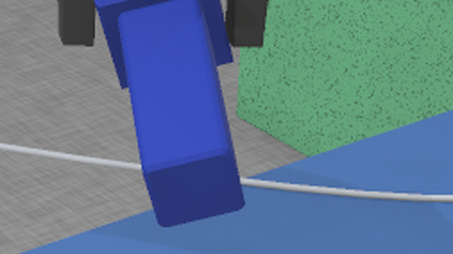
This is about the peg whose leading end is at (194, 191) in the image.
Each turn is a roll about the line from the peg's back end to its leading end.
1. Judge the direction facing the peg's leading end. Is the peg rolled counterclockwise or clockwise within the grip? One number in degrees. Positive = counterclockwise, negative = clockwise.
+18.5
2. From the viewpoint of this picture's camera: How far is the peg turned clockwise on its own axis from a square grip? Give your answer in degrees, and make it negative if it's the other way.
-18.5
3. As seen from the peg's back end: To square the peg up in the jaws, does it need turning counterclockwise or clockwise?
Counterclockwise
